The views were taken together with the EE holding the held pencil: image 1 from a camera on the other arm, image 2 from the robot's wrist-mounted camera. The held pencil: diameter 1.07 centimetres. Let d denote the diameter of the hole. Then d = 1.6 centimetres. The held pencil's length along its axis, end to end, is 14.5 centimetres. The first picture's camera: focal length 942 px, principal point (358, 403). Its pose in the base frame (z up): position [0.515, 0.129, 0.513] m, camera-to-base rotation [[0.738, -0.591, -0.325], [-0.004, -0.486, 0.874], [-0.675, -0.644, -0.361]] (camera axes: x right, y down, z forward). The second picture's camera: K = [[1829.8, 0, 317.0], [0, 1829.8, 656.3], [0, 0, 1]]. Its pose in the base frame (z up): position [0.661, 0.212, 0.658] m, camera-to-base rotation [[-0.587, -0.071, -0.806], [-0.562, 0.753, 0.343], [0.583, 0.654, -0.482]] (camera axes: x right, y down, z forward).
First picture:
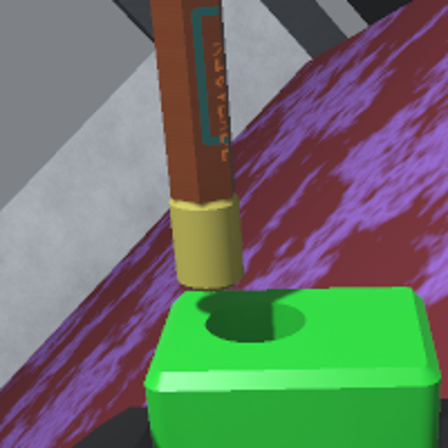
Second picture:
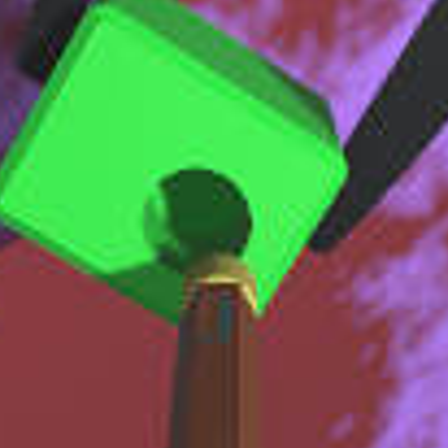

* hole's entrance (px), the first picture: (255, 321)
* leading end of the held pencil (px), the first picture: (211, 281)
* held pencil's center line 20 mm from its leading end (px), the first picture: (200, 157)
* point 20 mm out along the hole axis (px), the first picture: (247, 198)
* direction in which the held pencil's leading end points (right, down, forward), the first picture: [0.01, 0.87, 0.49]
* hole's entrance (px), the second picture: (197, 223)
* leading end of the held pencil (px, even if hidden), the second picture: (220, 289)
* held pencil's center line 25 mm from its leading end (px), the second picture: (218, 337)
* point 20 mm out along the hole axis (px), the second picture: (194, 256)
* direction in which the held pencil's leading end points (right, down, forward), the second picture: [-0.04, -0.44, 0.90]
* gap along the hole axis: 0.47 cm
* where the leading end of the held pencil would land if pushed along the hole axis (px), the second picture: (220, 280)
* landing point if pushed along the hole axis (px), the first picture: (213, 308)

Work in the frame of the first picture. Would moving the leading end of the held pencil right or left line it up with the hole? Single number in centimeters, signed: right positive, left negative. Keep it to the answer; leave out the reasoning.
+0.66

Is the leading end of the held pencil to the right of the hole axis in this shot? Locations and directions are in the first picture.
no

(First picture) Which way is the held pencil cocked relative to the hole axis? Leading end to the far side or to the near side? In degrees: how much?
0°

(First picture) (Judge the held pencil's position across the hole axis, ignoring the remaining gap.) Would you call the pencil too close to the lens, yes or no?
No

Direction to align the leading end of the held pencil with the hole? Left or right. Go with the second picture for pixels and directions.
left
